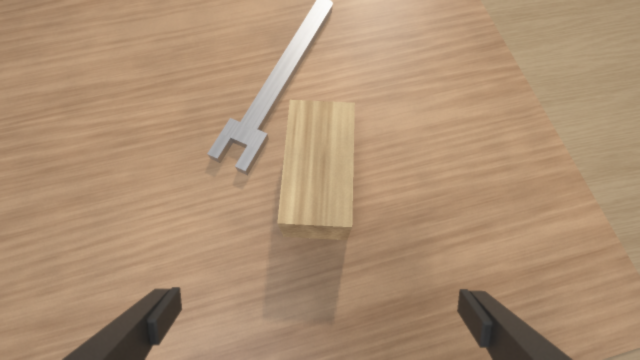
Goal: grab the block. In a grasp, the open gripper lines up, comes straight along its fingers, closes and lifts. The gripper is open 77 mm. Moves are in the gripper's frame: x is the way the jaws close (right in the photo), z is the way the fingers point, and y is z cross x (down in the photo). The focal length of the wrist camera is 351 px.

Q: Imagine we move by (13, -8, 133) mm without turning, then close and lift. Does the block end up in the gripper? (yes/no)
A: yes
